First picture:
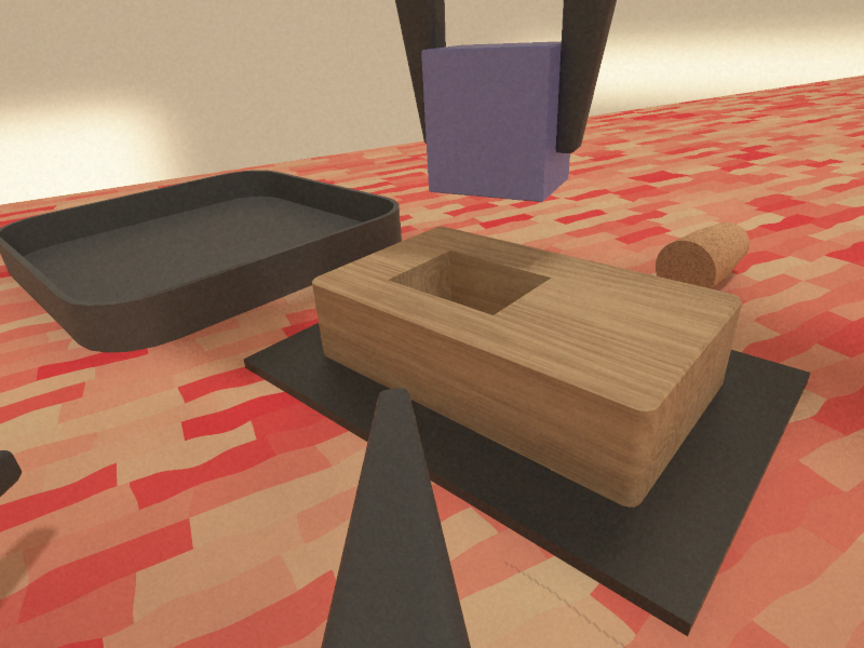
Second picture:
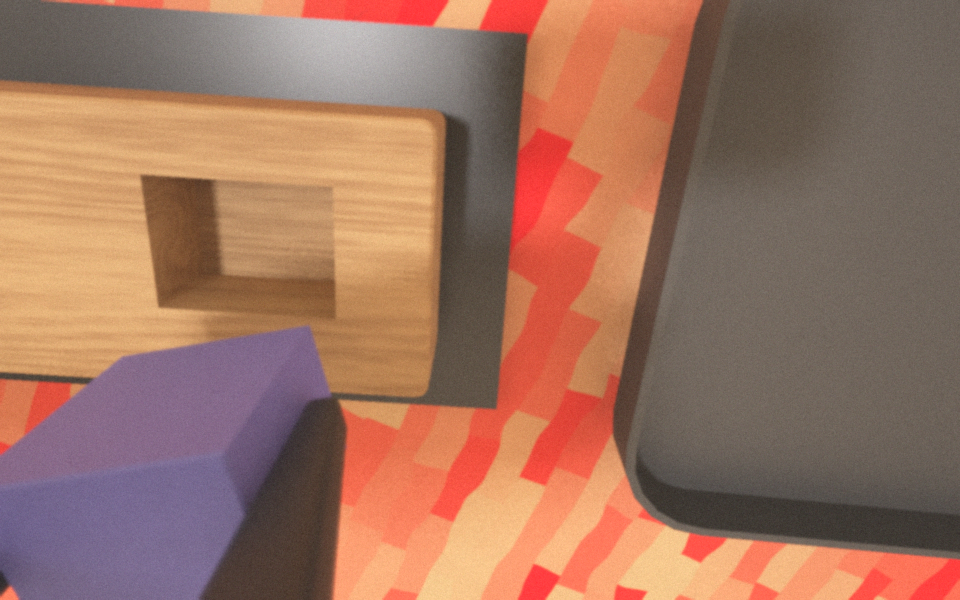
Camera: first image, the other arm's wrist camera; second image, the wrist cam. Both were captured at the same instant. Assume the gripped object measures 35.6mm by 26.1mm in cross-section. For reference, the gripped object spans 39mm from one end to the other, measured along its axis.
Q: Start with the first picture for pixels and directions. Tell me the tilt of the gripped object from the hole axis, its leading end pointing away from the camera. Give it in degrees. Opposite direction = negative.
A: 0

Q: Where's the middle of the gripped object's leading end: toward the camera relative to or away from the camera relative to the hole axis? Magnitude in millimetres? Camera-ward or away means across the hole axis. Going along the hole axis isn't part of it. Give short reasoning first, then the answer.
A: The first picture: leading end at [499, 186], hole at [468, 278]
The second picture: leading end at [238, 401], hole at [242, 249]
Let g be the gap along the axis, d the offset away from the first picture's camera, and s the offset to the right in the first picture
s ≈ 9.5 mm
In the first picture it looks 28.3 mm out along the axis: 0.91 g + 0.41 d - 0.01 s = 28.3
In the second picture it looks 21.4 mm across the axis (down is positive): 1.0 d - 0.05 s = 21.4
Solving: g = 21.3 mm, d = 21.9 mm
So: away, 21.9 mm

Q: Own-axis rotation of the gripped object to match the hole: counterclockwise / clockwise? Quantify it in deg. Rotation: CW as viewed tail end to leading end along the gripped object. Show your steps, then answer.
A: Across its leading end, its midline runs from [449, 182] to [555, 190]
Matched to the hole, that would run from [456, 179] to [549, 194]
So it's rolled about 14° counterclockwise
So: clockwise, 14°

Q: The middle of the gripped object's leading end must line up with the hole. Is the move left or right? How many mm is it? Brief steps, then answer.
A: Leading end at [499, 186], hole at [468, 278]
Gap along the axis ≈ 21.3 mm
Pushed straight in, it lands at [499, 251]
Its miss has a component of 30.7 px right
Scale that way ≈ 3.24 px/mm
Offset = 30.7 / 3.24 = 9.5 mm
So: left, 9.5 mm

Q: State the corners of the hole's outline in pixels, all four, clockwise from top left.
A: [387, 279], [449, 250], [551, 277], [493, 315]

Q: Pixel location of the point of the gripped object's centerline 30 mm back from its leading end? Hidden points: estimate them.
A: [500, 80]

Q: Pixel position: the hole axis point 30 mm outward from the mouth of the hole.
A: [466, 176]

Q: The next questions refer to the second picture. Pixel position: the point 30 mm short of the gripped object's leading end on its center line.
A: [160, 509]

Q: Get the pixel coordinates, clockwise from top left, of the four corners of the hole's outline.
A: [139, 174], [332, 186], [336, 319], [158, 308]

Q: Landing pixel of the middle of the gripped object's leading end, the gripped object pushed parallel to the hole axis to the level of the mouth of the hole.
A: [274, 351]

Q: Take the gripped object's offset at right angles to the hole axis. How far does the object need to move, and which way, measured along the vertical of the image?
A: 23.5 mm toward the top

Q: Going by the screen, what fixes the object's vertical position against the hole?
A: Bring it higher
